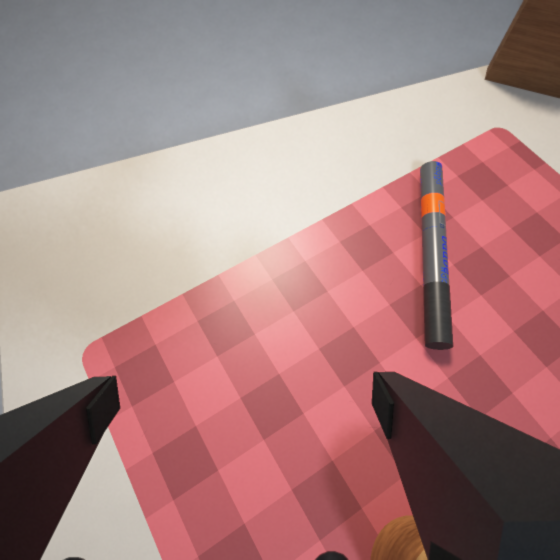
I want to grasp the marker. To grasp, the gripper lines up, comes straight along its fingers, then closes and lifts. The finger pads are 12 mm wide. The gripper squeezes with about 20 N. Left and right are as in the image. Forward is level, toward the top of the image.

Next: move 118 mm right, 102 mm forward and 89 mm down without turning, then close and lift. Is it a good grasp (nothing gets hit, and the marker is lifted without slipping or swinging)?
No
